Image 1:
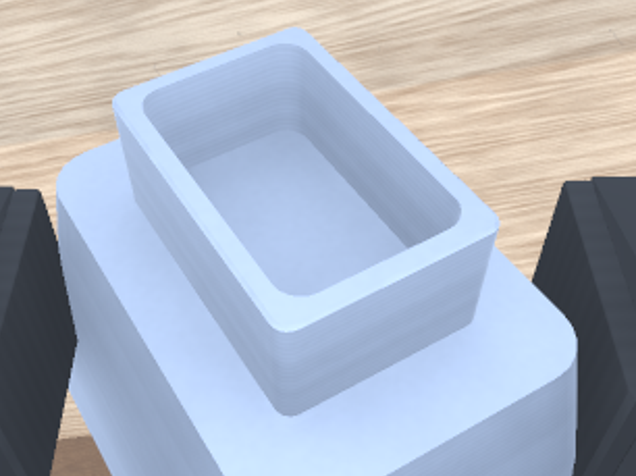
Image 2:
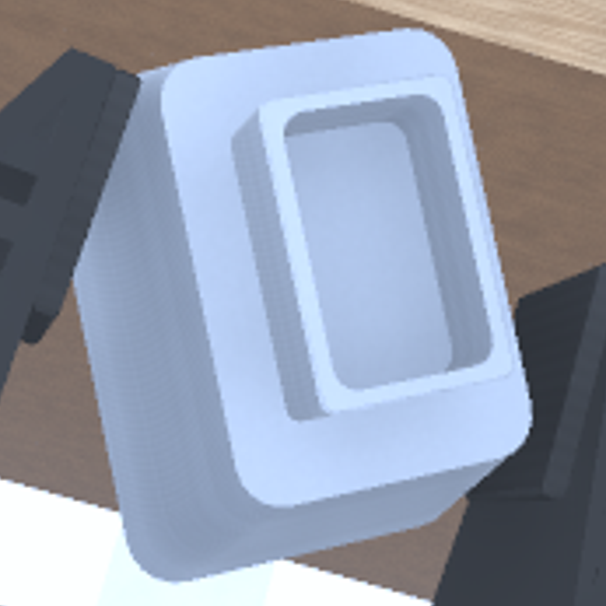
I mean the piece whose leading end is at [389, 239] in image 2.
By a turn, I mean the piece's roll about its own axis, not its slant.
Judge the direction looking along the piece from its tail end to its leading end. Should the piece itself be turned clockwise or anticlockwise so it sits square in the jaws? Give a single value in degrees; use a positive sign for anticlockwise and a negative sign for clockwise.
31
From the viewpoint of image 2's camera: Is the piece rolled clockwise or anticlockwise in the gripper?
Anticlockwise
